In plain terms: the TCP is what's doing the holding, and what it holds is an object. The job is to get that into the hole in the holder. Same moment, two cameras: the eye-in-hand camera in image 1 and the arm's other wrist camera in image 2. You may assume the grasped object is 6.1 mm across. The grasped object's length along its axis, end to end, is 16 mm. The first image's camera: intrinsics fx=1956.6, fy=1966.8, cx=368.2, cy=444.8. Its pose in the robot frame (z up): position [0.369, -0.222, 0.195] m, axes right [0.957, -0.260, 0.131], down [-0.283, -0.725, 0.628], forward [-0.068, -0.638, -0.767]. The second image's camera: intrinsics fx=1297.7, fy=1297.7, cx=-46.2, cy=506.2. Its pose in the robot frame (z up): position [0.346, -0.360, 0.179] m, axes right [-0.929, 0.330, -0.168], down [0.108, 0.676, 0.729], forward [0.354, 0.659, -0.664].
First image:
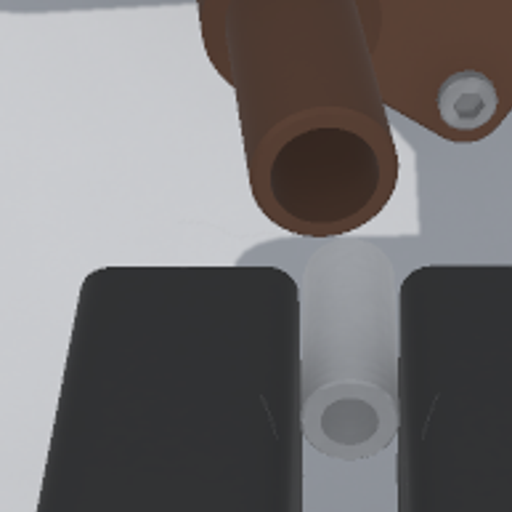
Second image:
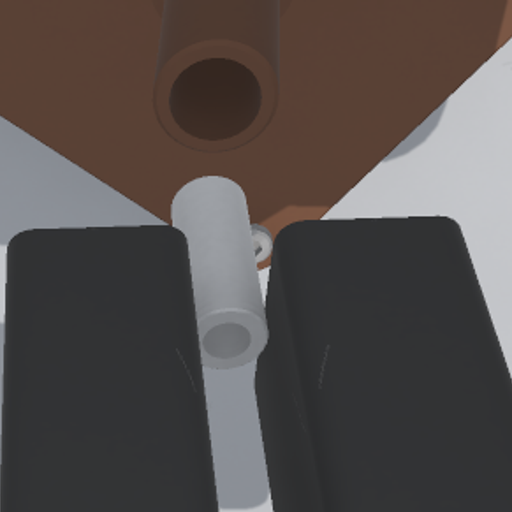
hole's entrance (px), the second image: (215, 100)
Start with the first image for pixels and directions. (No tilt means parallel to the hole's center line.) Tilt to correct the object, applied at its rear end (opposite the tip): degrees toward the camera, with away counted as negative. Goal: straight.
-3°
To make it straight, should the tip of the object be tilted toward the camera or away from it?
The tip should be tilted 3° toward the camera.
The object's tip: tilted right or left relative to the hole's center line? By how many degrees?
6° right
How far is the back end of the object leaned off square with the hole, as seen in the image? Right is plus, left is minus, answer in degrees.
-6°
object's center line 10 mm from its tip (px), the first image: (349, 361)
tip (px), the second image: (208, 207)
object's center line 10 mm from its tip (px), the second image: (219, 285)
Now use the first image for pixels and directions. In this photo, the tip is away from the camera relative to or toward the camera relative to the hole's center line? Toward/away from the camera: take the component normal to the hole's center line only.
toward
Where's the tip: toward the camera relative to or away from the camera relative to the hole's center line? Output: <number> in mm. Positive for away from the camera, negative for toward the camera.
-1
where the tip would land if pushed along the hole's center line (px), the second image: (214, 111)
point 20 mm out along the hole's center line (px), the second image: (206, 230)
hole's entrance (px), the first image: (324, 176)
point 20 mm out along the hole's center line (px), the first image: (359, 334)
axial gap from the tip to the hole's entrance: 15 mm
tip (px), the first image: (349, 277)
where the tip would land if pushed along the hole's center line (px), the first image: (324, 162)
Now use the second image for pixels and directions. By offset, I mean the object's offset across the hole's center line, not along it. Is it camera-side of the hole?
No.
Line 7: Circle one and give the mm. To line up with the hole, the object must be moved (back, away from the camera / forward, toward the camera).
Forward, toward the camera, 1 mm
